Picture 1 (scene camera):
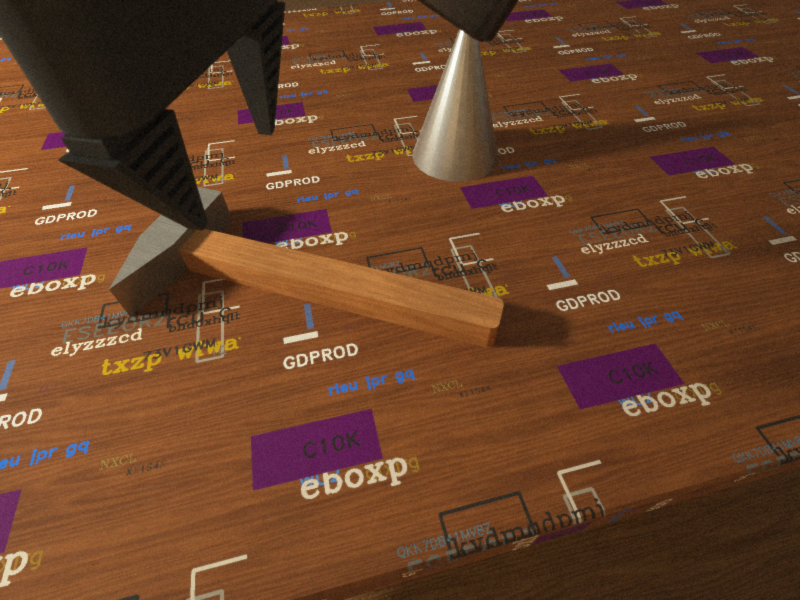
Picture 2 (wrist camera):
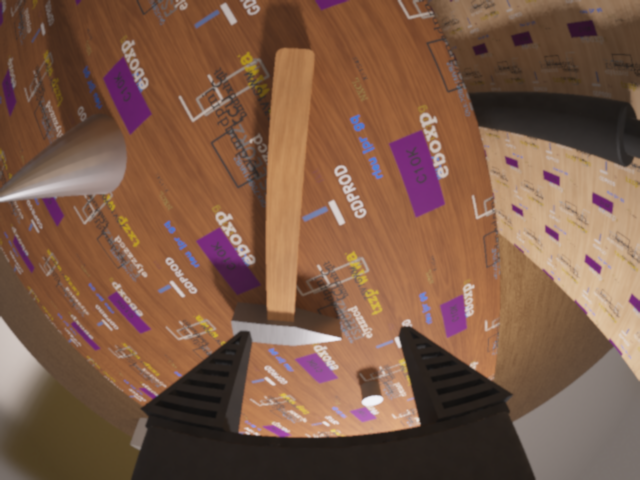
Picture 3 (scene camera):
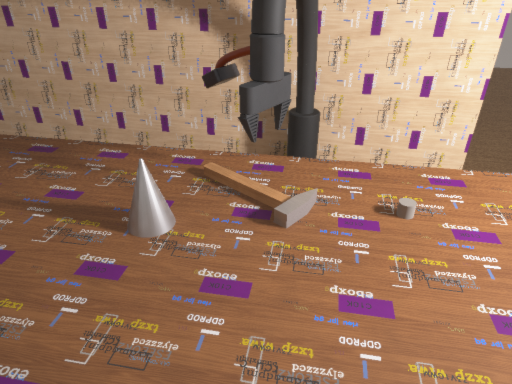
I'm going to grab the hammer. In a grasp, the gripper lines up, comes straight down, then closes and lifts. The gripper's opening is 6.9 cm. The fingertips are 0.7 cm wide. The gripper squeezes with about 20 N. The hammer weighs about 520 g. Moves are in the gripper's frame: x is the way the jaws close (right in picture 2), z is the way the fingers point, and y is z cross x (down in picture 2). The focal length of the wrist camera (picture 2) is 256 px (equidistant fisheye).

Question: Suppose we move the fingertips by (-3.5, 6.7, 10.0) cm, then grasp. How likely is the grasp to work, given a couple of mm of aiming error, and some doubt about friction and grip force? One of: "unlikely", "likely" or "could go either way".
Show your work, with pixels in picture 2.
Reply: Open fingertips: (247, 302) and (320, 302)
Their height above the table: 0.9 cm
Way in: clear.
The fingers overlap it by 1.1 cm from their tips.
Width at the pads: 2.5 cm
Once gripped, the pads press on it about 5° from head-on.
Weight: about 520 g
Center of mass: (278, 314), 1.2 cm horizontally from the middle of where it's gripped
The pads can hold that.
Answer: likely
